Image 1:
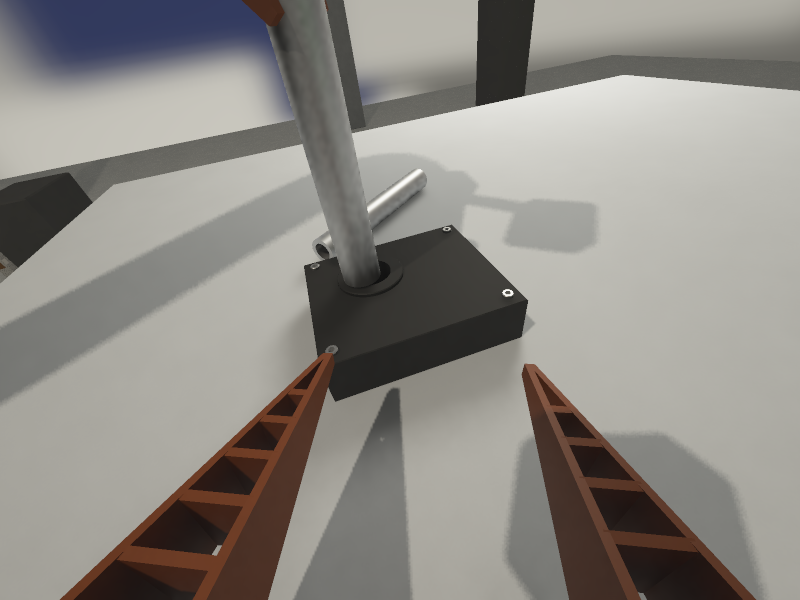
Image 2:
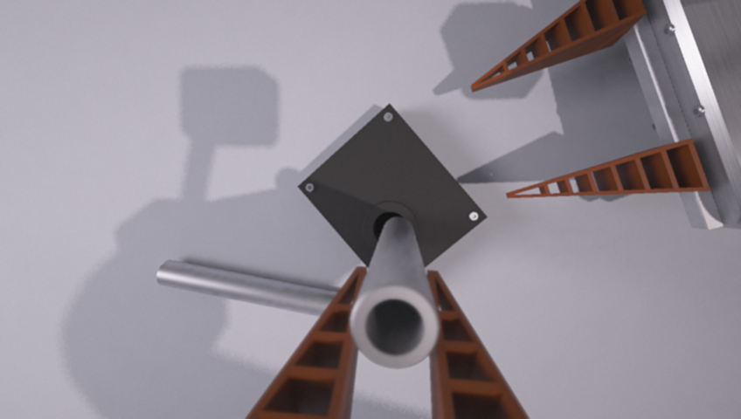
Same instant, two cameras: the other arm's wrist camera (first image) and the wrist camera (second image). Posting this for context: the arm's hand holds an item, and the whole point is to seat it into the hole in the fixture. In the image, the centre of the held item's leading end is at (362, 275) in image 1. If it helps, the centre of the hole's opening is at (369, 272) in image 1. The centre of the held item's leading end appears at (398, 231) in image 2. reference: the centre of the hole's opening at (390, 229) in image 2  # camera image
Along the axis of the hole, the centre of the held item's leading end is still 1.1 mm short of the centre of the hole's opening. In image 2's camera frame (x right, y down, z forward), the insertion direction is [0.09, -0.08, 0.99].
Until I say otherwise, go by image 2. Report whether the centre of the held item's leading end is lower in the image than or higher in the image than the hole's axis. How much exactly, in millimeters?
lower, 1.4 mm

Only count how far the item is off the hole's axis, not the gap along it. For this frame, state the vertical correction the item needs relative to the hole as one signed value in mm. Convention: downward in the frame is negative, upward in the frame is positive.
+1.4 mm

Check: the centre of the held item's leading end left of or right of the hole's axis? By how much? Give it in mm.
right, 4.4 mm

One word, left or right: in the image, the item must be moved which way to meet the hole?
left
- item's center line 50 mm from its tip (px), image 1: (332, 159)
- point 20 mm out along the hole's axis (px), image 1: (360, 233)
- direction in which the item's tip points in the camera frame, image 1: [0.13, 0.75, 0.65]
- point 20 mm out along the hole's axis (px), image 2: (389, 234)
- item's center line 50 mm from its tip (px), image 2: (397, 251)
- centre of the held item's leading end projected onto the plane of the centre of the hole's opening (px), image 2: (398, 231)
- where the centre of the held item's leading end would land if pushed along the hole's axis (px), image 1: (362, 277)
